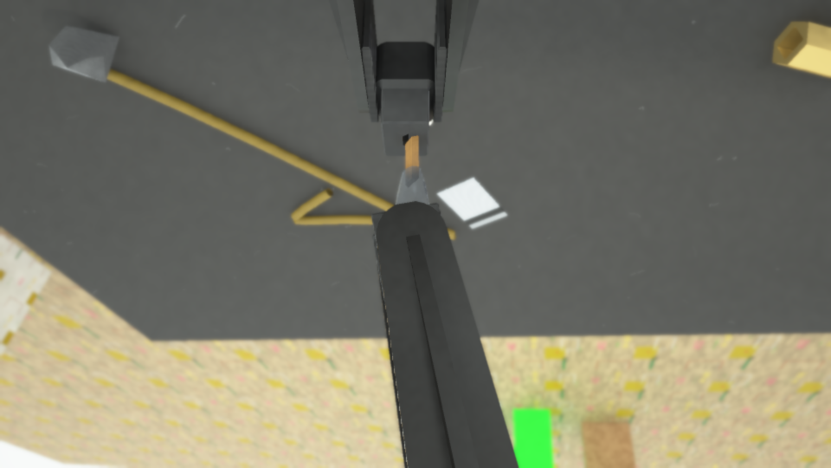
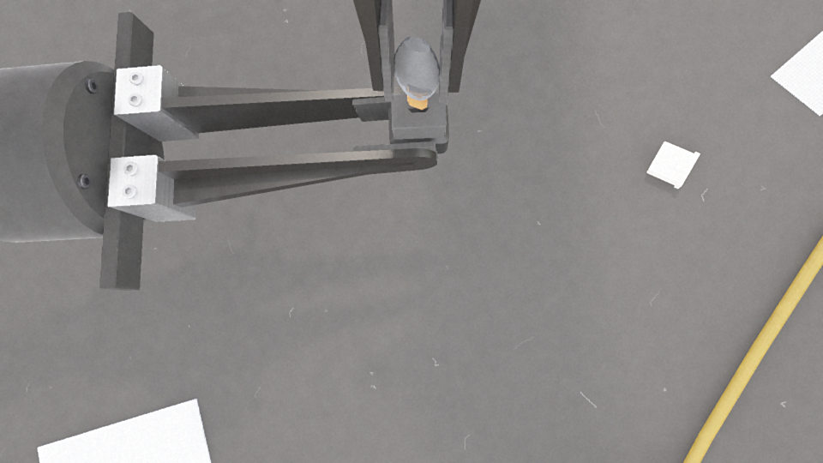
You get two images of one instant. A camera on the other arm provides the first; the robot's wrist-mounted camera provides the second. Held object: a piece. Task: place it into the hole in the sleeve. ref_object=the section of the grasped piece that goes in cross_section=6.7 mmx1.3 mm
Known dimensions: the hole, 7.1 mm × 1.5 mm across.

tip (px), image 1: (410, 140)
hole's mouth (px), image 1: (405, 140)
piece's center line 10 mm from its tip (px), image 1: (411, 176)
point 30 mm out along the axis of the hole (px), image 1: (404, 251)
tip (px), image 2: (416, 105)
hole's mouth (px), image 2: (418, 110)
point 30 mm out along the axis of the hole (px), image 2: (418, 64)
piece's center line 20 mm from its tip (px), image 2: (416, 75)
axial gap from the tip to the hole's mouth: 0.3 mm
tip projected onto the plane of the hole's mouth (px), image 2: (416, 106)
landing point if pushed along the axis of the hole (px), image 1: (410, 139)
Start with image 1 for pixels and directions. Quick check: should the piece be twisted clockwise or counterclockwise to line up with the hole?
counterclockwise
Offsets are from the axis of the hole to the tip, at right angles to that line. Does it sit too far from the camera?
No.
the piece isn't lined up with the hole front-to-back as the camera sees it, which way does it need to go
back, away from the camera
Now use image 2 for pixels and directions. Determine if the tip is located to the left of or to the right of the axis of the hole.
left
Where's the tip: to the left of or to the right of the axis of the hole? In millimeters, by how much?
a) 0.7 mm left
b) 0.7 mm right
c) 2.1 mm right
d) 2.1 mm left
a
